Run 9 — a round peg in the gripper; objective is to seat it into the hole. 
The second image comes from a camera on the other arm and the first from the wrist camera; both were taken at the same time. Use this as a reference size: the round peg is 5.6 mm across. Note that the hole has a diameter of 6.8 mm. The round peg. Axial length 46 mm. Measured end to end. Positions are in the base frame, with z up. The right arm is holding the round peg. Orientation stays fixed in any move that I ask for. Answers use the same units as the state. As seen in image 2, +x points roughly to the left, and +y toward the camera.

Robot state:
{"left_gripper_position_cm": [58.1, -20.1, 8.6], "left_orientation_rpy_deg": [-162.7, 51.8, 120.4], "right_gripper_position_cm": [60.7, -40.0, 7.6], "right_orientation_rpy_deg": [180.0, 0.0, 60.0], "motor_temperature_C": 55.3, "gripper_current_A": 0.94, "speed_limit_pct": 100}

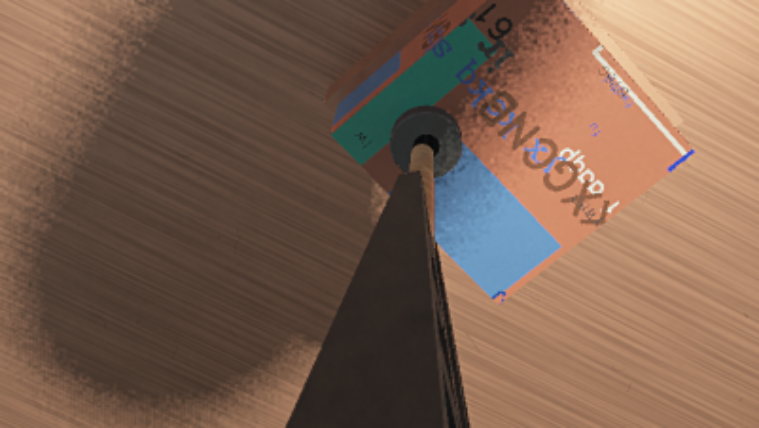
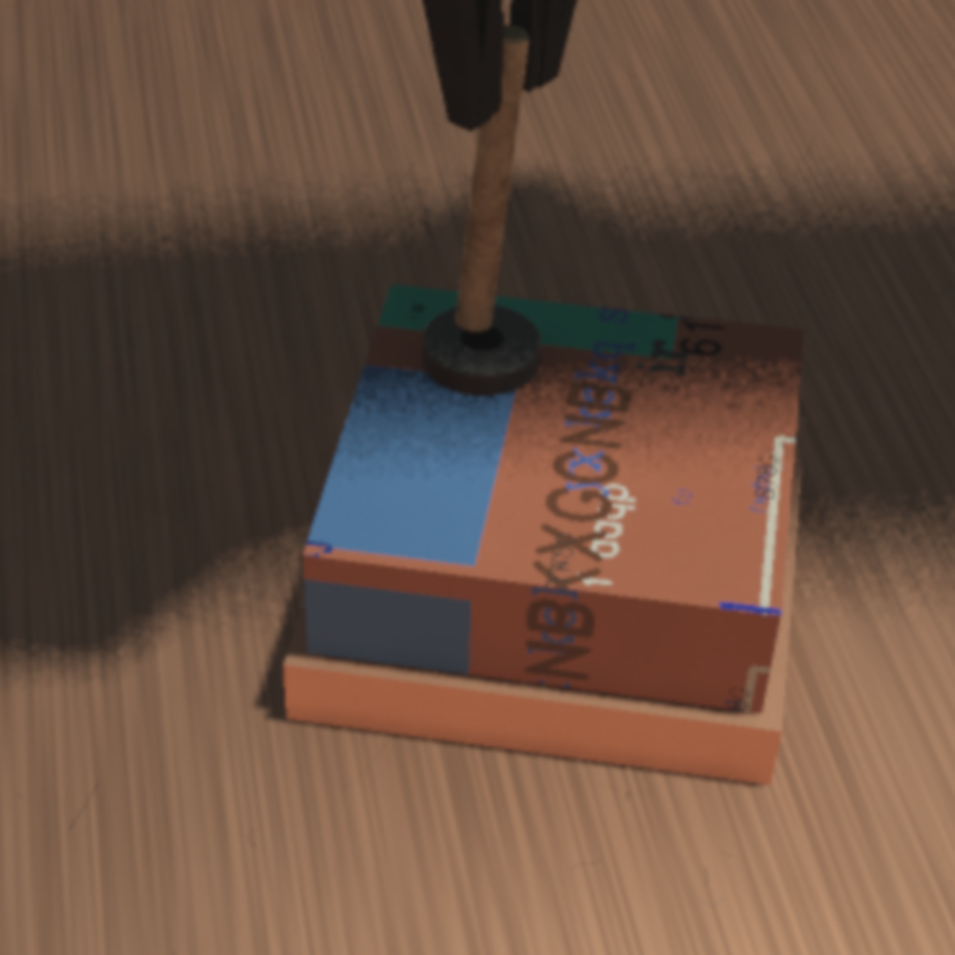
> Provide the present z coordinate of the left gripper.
8.6 cm
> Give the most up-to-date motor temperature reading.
55.3 C
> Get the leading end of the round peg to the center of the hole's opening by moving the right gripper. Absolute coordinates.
[60.6, -40.0, 7.4]
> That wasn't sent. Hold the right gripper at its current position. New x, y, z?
[60.7, -40.0, 7.6]
